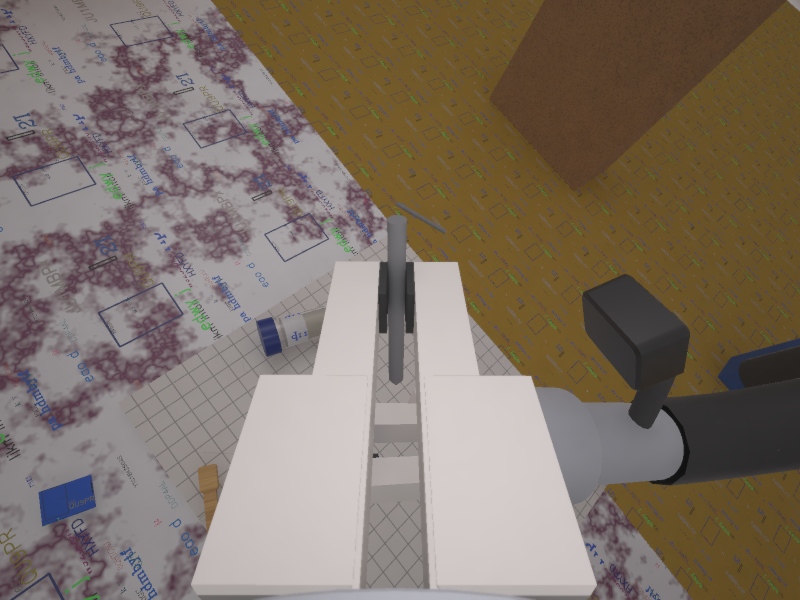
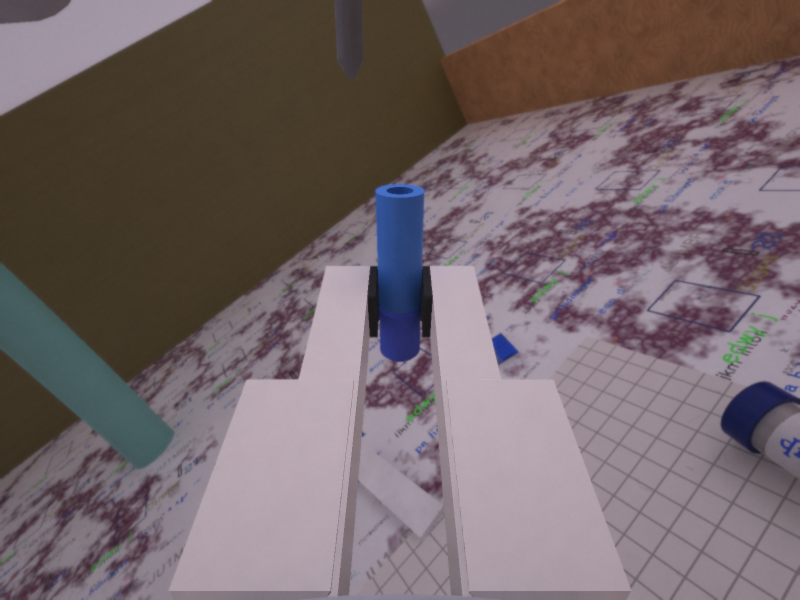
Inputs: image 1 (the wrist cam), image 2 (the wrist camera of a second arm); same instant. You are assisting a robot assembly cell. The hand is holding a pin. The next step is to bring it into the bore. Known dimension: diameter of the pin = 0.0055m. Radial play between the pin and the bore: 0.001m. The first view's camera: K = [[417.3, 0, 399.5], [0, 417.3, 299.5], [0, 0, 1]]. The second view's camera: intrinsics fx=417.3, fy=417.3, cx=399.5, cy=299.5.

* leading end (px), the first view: [396, 383]
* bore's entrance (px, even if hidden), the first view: [352, 409]
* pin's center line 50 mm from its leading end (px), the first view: [396, 277]
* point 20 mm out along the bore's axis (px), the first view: [356, 378]
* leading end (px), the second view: [351, 77]
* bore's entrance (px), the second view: [400, 190]
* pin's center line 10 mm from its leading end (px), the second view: [349, 21]
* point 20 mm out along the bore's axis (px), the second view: [400, 109]
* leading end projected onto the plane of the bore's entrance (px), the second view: [357, 205]
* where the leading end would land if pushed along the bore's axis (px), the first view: [386, 426]

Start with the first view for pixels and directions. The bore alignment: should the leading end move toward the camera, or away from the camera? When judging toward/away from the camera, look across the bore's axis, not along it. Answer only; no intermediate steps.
away

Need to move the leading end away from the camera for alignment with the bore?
yes

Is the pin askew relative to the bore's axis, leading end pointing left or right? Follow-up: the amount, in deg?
right, 8 degrees

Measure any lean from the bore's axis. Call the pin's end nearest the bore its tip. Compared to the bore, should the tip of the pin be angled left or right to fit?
Left.

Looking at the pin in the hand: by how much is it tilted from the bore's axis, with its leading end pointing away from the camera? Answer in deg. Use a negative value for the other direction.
3

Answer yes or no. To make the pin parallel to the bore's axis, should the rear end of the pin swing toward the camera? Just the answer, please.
no

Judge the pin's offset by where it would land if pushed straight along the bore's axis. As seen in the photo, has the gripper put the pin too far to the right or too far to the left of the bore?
It has put it too far to the right.

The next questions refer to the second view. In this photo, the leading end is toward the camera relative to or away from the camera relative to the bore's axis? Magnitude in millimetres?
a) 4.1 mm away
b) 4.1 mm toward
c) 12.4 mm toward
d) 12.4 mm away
c

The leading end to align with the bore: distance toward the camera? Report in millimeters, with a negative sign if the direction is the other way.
-12.4
